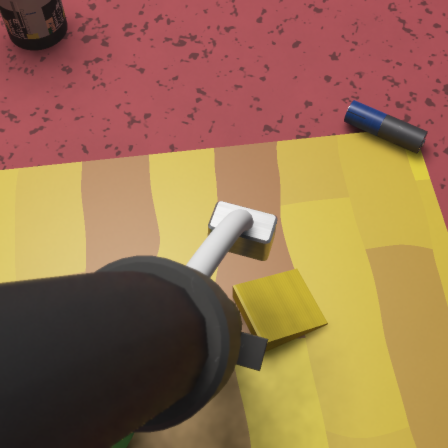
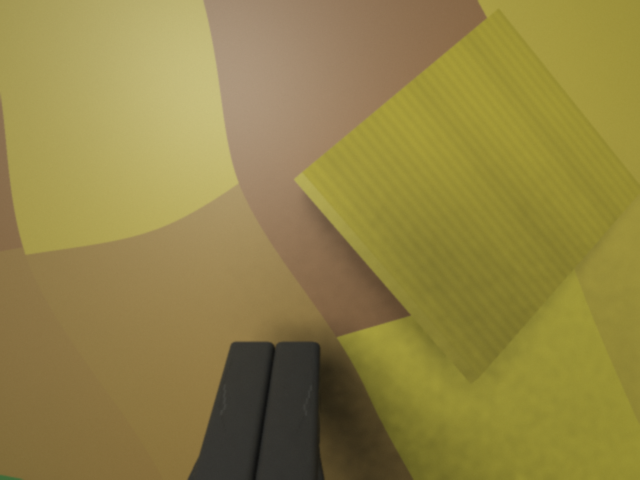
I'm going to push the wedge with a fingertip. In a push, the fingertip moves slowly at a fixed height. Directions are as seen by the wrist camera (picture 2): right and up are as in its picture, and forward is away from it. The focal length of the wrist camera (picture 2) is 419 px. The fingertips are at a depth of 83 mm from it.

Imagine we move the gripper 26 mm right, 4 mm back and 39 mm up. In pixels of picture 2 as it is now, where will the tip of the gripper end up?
(410, 164)

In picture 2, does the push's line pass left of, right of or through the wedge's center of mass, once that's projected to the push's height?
Left of it

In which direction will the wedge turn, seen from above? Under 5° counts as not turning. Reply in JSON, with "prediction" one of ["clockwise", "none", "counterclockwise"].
{"prediction": "clockwise"}
